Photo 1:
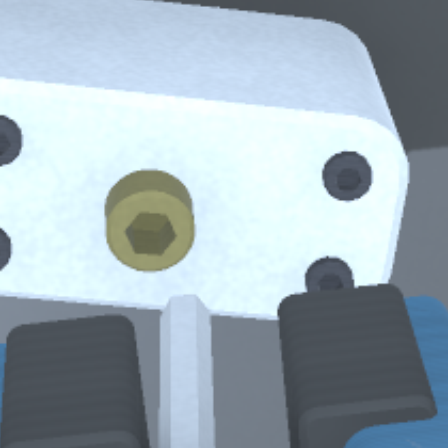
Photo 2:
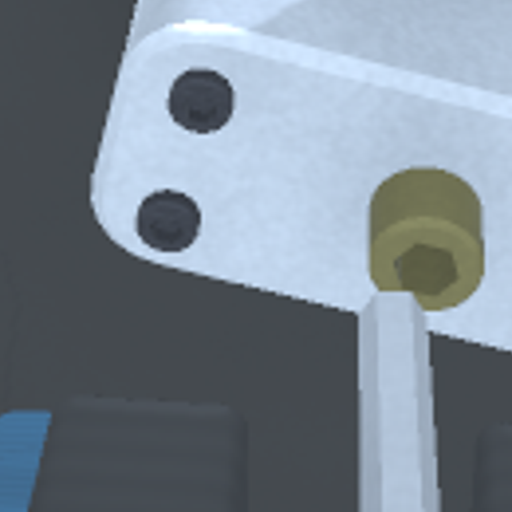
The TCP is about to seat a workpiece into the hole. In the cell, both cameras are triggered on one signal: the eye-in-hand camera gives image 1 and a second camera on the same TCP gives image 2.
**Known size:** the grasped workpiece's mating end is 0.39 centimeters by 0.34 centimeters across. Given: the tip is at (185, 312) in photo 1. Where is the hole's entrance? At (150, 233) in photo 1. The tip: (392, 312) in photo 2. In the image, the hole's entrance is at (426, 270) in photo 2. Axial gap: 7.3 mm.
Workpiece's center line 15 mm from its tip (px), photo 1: (186, 410)
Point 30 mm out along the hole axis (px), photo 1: (163, 419)
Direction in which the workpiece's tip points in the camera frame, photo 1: [-0.07, -0.45, 0.89]
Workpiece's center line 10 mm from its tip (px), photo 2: (398, 464)
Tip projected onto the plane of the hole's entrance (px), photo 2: (393, 218)
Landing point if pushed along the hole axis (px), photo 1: (181, 272)
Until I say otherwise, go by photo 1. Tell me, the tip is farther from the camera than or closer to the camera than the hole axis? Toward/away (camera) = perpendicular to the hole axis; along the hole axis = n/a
Farther
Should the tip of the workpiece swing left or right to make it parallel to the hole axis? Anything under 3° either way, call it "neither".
neither
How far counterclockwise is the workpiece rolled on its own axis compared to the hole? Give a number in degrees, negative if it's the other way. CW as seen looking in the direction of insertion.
+13.1
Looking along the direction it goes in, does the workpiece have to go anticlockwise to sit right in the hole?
No
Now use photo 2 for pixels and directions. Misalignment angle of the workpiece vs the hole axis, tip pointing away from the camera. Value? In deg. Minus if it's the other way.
+0.6
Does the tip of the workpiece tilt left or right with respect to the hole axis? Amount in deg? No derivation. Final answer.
Left, 2.4°
